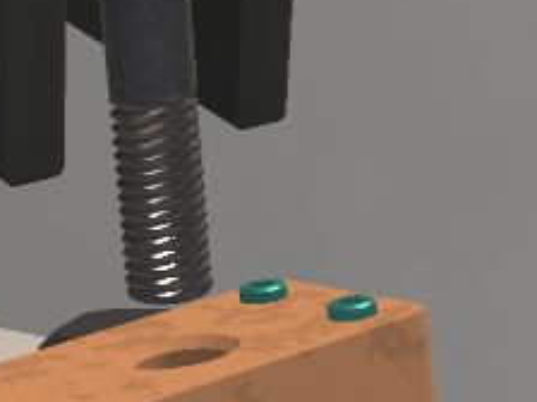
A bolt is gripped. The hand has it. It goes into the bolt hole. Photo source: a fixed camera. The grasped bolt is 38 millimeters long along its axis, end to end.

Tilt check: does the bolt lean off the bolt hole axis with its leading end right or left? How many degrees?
left, 3 degrees
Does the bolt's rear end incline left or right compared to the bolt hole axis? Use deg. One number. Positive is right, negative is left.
3
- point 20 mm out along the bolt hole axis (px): (146, 133)
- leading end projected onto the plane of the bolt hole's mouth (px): (177, 342)
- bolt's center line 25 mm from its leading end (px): (146, 20)
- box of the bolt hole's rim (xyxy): [130, 337, 228, 366]
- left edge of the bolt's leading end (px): (127, 294)
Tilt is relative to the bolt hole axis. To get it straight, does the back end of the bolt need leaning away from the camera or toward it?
Away from the camera
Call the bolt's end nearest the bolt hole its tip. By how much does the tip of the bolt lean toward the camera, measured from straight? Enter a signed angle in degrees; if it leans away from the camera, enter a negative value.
-6°
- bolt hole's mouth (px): (179, 351)
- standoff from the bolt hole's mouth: 4.9 mm
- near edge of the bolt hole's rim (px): (181, 364)
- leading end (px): (169, 291)
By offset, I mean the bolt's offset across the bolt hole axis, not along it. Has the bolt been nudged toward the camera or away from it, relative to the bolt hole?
Away from it
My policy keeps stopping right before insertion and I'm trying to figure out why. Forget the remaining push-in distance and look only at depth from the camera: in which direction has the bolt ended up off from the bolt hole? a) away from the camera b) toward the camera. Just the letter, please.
a
